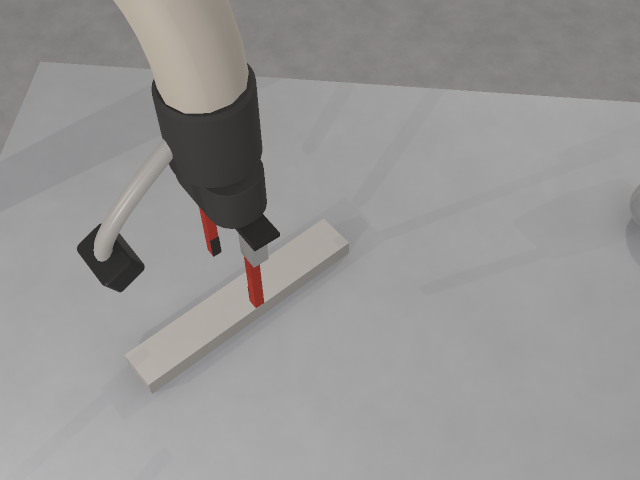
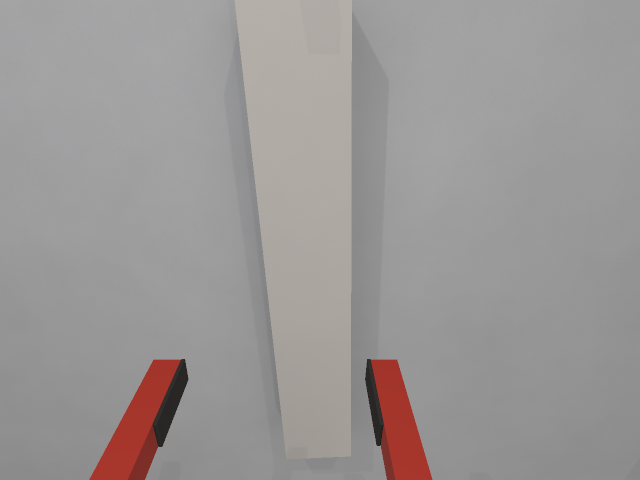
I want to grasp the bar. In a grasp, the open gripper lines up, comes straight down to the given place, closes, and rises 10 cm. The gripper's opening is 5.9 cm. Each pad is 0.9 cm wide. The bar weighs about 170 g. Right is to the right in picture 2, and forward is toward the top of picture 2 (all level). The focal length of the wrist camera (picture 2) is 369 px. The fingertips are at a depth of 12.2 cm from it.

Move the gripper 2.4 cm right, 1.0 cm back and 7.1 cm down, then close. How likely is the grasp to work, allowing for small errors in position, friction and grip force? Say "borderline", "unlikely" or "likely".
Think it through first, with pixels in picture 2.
Open fingertips: [278, 280] and [392, 281]
Their height above the table: 0.6 cm
Way in: a finger hits the bar at [274, 302].
Answer: unlikely

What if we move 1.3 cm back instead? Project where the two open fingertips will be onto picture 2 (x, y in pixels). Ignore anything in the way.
[192, 397] and [363, 397]

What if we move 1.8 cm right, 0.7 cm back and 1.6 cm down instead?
[249, 352] and [405, 352]

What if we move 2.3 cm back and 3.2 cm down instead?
[217, 355] and [353, 355]

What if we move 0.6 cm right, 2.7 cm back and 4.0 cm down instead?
[234, 349] and [363, 349]
